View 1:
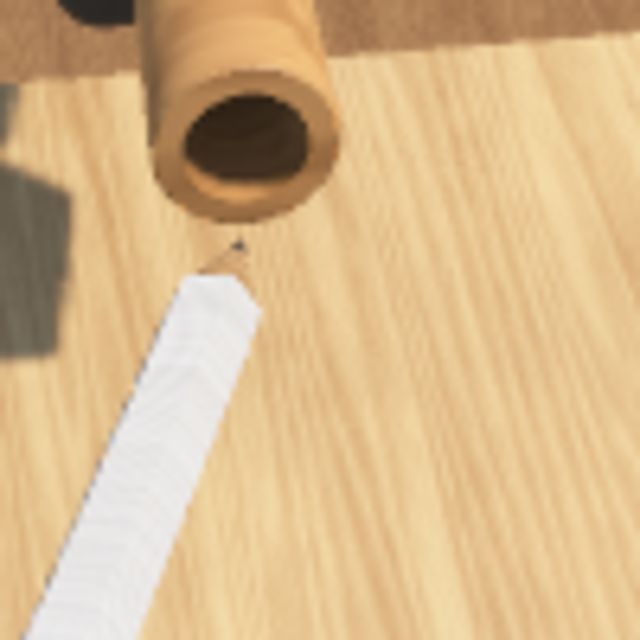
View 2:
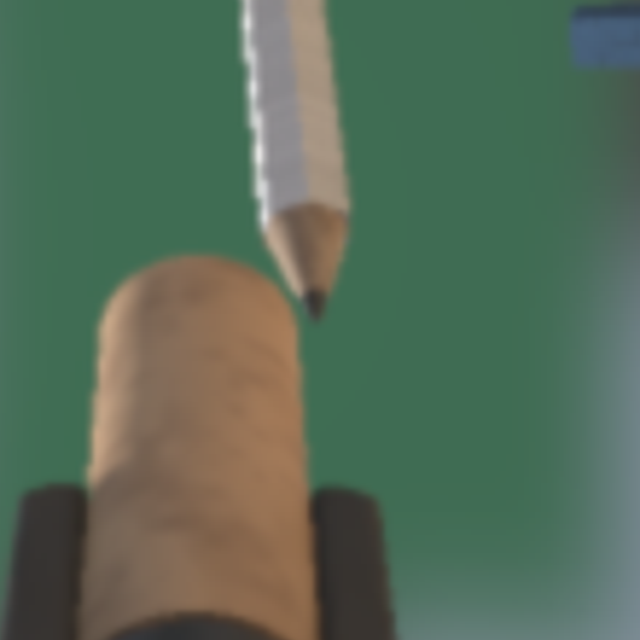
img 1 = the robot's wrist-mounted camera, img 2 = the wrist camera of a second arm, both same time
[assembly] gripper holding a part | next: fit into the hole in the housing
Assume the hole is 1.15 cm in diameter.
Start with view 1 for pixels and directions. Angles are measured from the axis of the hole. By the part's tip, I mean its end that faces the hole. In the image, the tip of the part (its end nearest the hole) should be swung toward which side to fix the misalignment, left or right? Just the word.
left

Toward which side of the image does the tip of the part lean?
Right

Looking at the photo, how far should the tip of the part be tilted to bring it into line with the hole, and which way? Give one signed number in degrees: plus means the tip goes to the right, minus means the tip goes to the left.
-18°

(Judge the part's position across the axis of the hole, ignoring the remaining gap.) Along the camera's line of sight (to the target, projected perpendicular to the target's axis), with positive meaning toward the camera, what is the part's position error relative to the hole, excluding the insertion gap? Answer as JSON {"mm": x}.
{"mm": -10.4}

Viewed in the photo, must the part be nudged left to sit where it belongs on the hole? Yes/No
No

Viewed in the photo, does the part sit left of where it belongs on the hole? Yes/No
Yes
